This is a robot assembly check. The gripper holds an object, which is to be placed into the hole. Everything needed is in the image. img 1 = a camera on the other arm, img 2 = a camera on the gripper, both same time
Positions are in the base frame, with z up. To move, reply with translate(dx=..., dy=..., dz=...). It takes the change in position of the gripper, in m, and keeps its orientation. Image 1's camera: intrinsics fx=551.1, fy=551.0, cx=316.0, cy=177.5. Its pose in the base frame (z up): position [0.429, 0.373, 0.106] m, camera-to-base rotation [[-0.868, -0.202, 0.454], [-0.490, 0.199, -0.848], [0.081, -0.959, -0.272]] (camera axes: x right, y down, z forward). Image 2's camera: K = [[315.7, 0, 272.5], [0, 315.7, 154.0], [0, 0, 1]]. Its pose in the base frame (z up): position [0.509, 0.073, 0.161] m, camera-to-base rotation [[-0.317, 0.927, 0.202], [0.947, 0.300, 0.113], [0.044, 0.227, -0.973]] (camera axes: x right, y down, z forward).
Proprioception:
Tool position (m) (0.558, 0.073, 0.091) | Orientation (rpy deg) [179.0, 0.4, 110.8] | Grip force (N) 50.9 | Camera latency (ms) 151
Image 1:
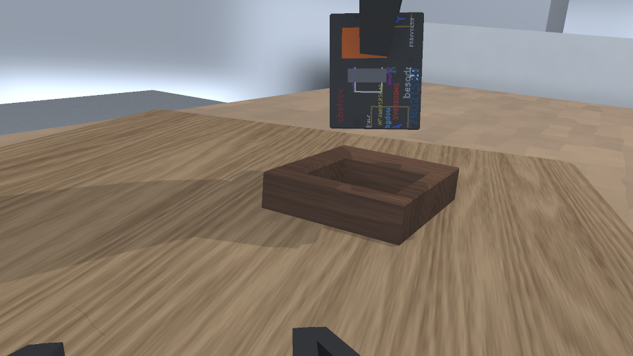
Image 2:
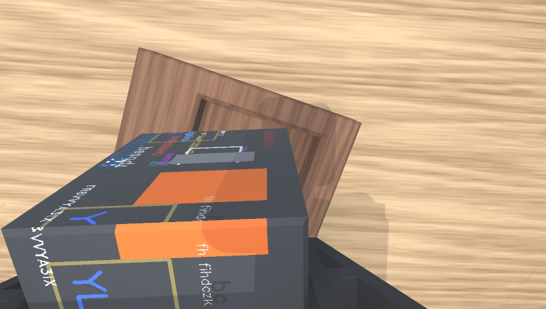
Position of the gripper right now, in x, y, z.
(0.558, 0.073, 0.091)
